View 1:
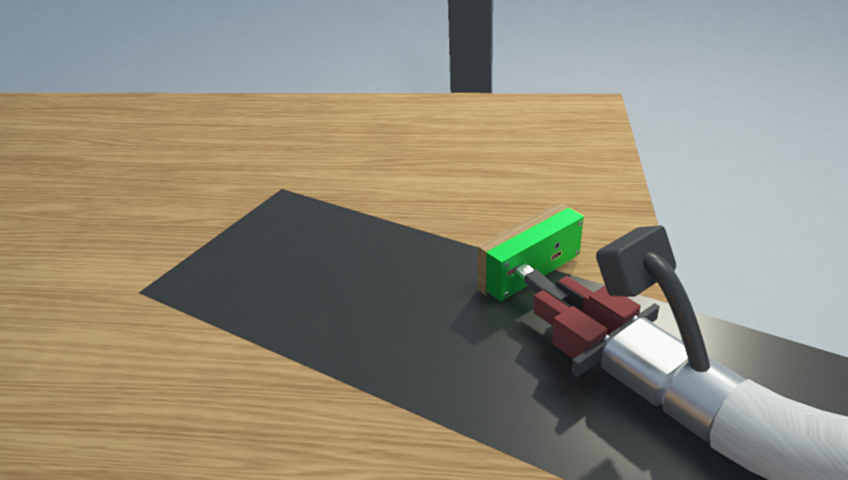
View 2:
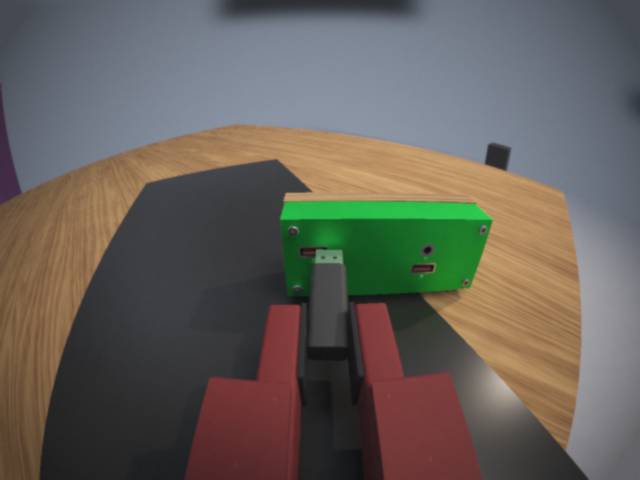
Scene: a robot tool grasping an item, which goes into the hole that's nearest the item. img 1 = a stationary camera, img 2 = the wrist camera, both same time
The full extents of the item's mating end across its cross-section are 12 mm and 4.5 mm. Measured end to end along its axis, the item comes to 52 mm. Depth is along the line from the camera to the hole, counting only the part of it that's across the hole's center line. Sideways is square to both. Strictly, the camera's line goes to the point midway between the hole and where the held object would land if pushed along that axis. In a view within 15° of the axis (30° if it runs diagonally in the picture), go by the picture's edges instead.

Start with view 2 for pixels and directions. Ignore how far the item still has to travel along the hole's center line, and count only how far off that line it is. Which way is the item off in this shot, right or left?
It's off to the right.
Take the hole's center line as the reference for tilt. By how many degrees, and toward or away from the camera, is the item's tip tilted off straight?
7 degrees, toward the camera.
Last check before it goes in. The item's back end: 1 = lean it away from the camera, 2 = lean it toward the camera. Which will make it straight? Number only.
2
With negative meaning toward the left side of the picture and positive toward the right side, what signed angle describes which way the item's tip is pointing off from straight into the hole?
+2°
